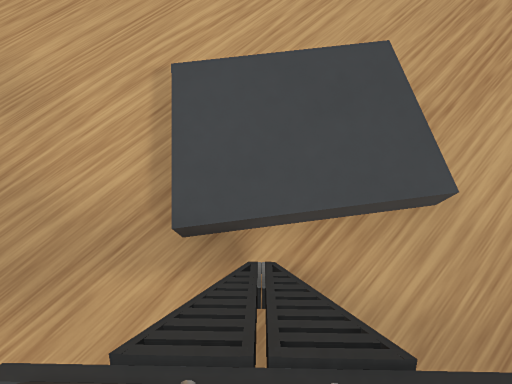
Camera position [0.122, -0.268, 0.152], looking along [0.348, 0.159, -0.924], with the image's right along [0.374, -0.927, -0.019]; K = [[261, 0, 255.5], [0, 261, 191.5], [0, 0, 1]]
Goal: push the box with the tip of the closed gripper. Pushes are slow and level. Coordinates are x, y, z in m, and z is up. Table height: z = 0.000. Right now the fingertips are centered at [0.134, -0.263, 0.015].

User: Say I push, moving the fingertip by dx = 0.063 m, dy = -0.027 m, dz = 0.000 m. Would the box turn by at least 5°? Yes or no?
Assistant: Yes

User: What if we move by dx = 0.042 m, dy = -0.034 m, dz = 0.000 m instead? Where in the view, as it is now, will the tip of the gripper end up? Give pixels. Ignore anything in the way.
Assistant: [349, 220]

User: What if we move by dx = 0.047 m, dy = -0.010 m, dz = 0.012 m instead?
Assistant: [312, 187]
